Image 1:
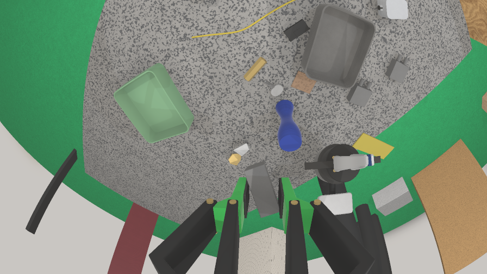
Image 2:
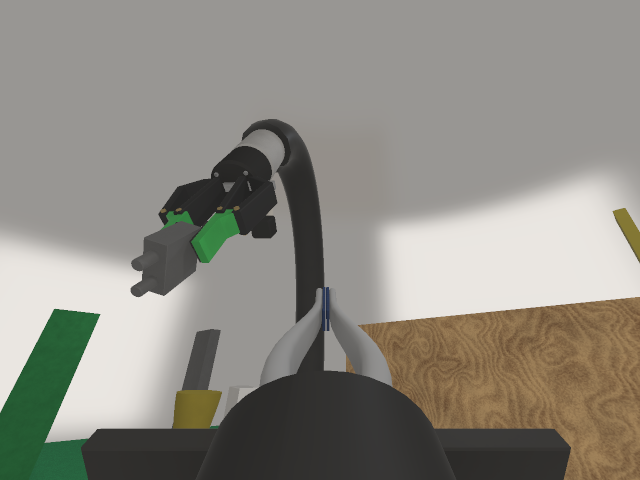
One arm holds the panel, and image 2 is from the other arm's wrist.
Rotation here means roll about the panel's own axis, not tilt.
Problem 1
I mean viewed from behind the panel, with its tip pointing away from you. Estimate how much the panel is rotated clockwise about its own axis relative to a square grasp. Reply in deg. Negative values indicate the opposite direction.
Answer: -19.8
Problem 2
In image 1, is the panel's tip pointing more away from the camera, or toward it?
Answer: Away
